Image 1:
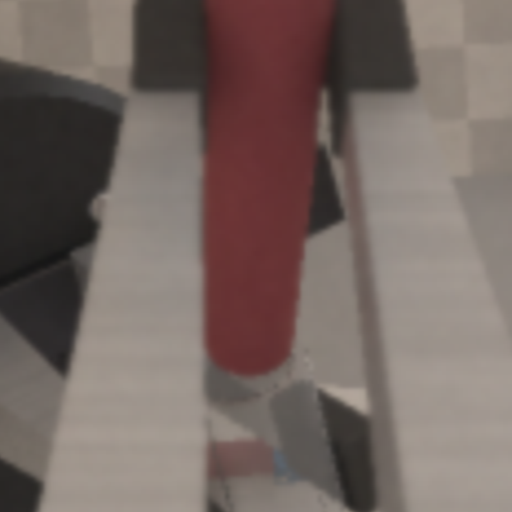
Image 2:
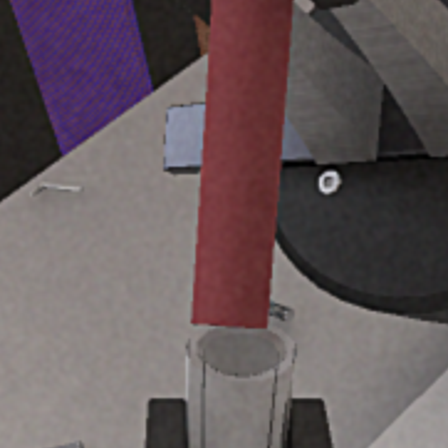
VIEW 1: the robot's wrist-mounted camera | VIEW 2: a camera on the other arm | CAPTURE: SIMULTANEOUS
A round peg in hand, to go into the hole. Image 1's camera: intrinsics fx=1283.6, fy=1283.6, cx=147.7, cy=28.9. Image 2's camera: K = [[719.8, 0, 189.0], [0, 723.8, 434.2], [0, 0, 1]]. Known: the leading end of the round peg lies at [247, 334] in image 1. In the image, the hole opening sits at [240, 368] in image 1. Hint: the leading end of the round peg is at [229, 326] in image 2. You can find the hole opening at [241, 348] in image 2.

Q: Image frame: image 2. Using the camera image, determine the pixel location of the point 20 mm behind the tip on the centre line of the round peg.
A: [241, 159]
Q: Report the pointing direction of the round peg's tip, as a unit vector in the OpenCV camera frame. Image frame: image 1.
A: [0.02, 0.70, 0.72]
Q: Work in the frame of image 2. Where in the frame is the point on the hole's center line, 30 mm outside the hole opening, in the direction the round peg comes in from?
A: [255, 99]
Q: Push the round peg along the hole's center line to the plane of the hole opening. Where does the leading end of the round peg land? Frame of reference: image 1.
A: [254, 361]
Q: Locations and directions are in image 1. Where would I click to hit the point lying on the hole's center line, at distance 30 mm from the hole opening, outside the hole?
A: [170, 99]
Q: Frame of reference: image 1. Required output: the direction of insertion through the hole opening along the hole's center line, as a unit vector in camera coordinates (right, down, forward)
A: [0.24, 0.94, 0.25]
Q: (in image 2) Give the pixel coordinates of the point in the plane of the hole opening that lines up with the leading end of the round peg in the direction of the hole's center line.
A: [228, 347]
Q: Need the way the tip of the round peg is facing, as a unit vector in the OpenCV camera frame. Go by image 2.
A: [-0.07, 0.99, 0.14]
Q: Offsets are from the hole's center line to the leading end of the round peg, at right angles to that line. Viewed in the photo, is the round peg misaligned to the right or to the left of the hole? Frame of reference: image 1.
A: Right
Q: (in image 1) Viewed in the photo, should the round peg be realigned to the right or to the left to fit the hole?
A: Left
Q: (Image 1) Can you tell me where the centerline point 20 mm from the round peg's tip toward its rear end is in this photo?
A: [254, 220]
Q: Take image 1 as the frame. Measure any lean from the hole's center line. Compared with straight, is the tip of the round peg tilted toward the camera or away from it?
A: The tip is tilted 32° away from the camera.
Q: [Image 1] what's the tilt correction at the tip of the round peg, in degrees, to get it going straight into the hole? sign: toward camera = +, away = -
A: +32°
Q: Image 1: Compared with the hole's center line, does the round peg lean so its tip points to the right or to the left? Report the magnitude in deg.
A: 9° left
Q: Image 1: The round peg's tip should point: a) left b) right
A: b
